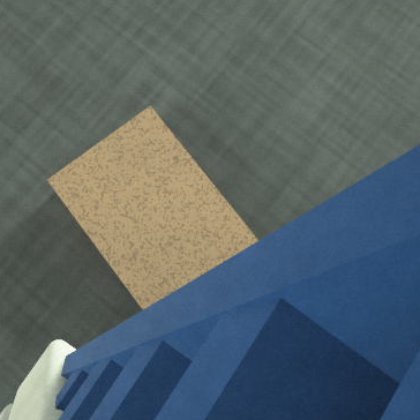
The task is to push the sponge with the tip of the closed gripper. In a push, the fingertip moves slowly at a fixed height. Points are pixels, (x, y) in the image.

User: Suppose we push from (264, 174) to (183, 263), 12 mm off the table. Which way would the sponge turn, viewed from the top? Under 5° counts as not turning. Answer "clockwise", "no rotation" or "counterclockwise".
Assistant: clockwise
